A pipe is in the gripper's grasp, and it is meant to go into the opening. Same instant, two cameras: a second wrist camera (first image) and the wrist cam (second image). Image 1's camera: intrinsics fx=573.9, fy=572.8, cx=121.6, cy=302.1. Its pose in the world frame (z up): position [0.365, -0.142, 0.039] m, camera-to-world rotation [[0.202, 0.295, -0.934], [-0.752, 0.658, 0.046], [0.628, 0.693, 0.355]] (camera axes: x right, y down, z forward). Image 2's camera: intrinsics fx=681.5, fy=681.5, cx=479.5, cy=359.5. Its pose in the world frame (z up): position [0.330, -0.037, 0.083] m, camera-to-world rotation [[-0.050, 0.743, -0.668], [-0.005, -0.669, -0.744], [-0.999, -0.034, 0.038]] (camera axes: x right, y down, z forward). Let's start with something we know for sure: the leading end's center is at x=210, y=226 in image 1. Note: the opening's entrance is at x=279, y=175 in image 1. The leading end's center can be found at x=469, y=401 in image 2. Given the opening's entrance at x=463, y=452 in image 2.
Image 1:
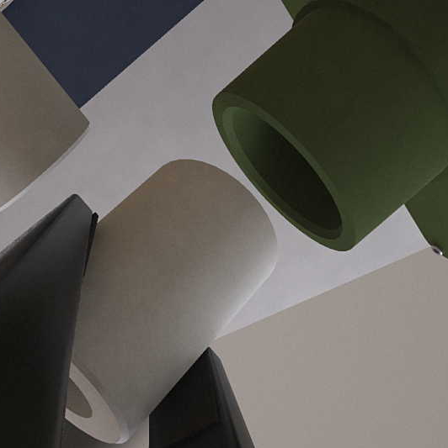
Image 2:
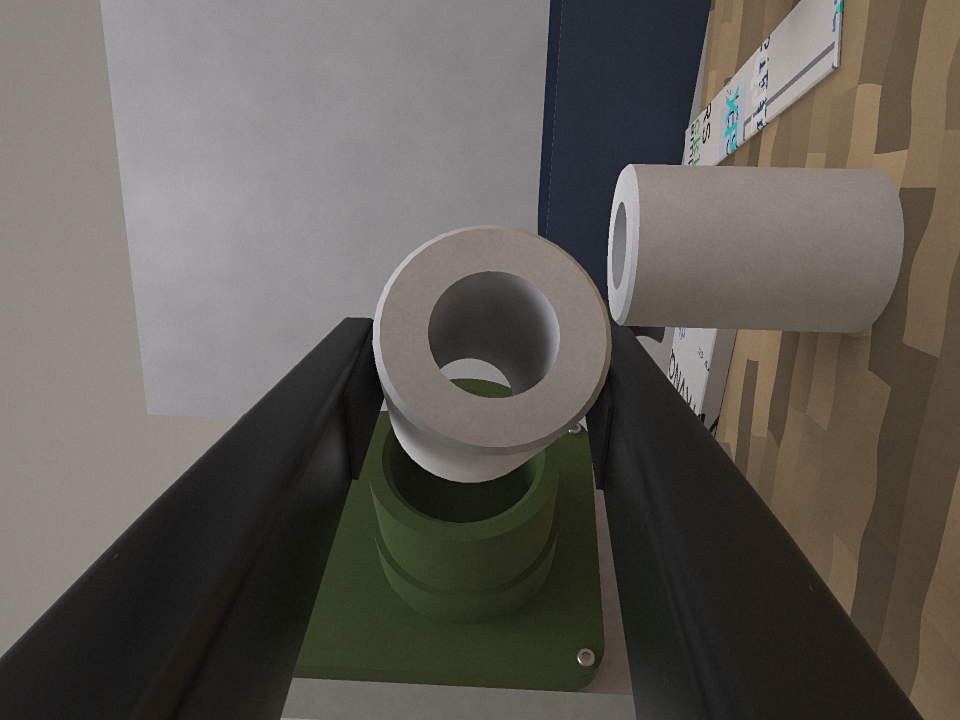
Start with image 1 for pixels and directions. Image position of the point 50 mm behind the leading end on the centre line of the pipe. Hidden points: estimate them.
x=75, y=361
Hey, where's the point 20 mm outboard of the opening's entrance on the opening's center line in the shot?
x=218, y=228
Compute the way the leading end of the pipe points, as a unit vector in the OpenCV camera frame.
[0.64, -0.64, 0.42]
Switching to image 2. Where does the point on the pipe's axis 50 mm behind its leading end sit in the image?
x=490, y=344
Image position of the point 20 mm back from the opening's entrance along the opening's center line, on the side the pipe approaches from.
x=461, y=404
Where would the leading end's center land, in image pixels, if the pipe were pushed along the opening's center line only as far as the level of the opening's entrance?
x=471, y=452
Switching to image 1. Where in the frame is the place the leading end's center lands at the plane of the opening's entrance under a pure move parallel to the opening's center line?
x=275, y=169
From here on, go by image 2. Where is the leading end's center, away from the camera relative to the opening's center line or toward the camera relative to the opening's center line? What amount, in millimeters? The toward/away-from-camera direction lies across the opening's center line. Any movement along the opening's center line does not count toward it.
Toward, 0.1 mm
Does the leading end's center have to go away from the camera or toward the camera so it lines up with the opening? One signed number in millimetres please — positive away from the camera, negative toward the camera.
0.1
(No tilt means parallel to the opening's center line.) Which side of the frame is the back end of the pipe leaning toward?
Right
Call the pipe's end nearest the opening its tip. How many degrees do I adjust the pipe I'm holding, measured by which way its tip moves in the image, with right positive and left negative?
4°
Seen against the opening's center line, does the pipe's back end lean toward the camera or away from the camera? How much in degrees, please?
Toward, 28°
